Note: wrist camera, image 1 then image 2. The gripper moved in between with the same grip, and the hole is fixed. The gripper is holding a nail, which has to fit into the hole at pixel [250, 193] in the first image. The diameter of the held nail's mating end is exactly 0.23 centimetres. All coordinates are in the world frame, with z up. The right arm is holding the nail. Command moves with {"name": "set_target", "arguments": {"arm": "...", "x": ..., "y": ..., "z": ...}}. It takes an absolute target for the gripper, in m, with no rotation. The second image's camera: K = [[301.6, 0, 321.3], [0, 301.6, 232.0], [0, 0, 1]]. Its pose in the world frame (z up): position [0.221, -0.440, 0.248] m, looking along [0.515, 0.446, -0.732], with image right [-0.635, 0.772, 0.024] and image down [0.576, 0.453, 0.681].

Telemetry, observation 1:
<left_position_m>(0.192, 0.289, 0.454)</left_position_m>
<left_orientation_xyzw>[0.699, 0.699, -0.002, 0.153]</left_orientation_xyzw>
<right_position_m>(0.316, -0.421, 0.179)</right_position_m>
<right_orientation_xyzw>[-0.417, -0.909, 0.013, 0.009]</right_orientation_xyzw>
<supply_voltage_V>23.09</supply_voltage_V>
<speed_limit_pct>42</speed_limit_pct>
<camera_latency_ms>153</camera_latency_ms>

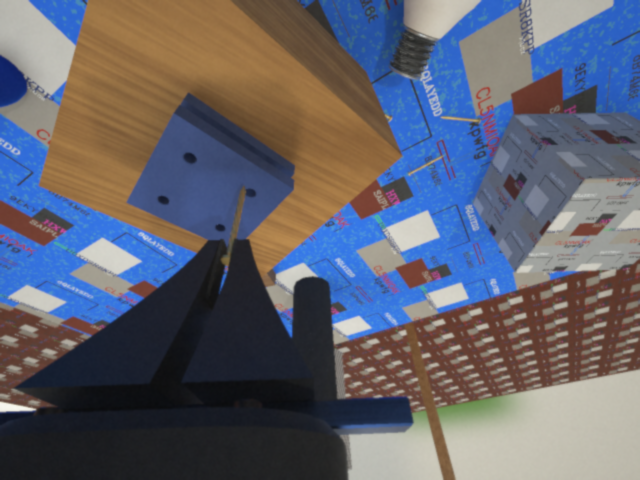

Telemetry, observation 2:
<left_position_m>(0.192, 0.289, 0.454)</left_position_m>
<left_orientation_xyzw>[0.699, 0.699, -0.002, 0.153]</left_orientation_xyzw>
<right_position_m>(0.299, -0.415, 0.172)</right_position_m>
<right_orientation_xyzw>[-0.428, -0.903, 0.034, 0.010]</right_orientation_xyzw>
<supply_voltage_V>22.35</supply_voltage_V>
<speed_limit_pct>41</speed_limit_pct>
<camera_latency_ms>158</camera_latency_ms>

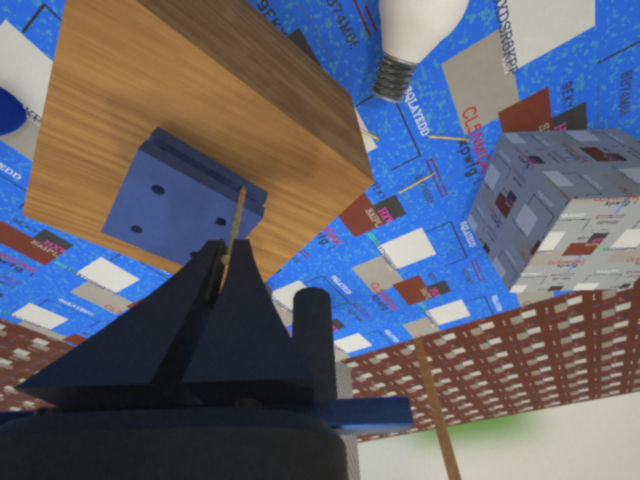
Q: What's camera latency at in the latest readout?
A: 158 ms
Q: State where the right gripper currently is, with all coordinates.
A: (0.299, -0.415, 0.172)
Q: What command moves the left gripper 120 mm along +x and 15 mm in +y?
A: {"name": "set_target", "arguments": {"arm": "left", "x": 0.312, "y": 0.304, "z": 0.454}}
